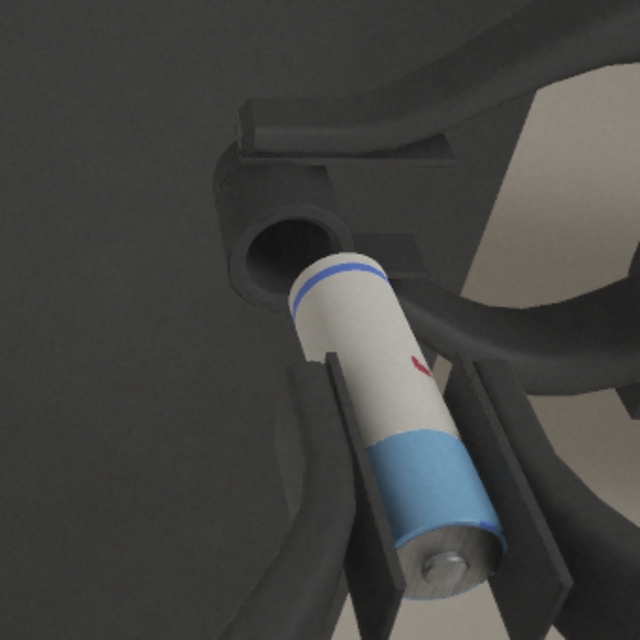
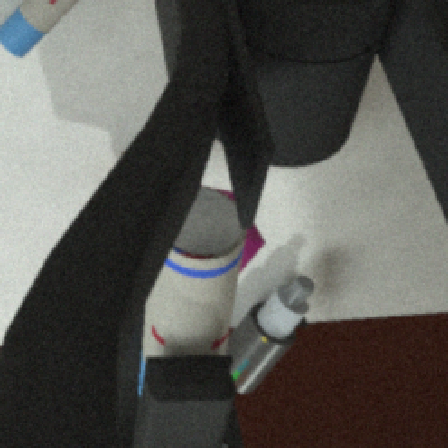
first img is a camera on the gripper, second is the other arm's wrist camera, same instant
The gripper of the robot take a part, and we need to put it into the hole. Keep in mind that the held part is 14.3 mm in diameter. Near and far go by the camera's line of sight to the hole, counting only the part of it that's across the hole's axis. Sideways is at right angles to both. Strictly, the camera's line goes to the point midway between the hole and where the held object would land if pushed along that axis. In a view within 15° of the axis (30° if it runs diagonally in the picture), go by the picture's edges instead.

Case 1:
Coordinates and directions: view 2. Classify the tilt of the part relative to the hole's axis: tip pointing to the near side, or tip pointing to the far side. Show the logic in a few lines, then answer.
Tip at (199, 219)
30 mm back along its center line: (185, 333)
If it were straight, that would be at (179, 325)
The difference has a component of 5.8 px to the near side
At about 5.15 px/mm, that's 5.8 / 5.15 = 1.1 mm
Its tail end leans asin(1.1 / 30) = 2° that way, so its tip points to the far side
Answer: Far side

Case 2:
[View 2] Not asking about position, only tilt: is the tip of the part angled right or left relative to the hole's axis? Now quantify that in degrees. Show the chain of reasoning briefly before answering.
Tip at (199, 219)
30 mm back along its center line: (185, 333)
If it were straight, that would be at (179, 325)
The difference has a component of 7.9 px right
At about 5.96 px/mm, that's 7.9 / 5.96 = 1.3 mm
Its tail end leans asin(1.3 / 30) = 2° that way, so its tip points left
Answer: Left, 2°

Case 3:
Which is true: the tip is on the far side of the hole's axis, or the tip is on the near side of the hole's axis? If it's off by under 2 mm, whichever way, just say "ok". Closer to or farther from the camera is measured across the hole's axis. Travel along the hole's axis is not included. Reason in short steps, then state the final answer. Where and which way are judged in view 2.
View 2: tip at (199, 219), hole at (272, 110)
View 1: tip at (337, 292), hole at (290, 261)
Let g be the gap along the axis, d the offset away from view 2's camera, and s the offset to the right in view 2
s ≈ -6.9 mm
In view 2 it looks 19.0 mm out along the axis: 0.71 g - 0.71 d - 0.03 s = 19.0
In view 1 it looks 5.2 mm across the axis (right is positive): -1.0 d + 0.01 s = 5.2
Solving: g = 21.2 mm, d = -5.3 mm
Answer: Near side

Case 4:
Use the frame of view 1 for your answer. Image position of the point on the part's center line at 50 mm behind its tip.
(443, 564)

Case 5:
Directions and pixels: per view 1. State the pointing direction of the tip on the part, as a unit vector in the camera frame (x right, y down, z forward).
[-0.07, -0.70, 0.71]

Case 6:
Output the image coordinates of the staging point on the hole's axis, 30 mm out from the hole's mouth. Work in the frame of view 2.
(241, 238)

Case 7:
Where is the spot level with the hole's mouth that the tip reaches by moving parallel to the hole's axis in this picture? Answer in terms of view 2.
(217, 125)

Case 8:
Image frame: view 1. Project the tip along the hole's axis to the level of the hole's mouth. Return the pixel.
(312, 217)
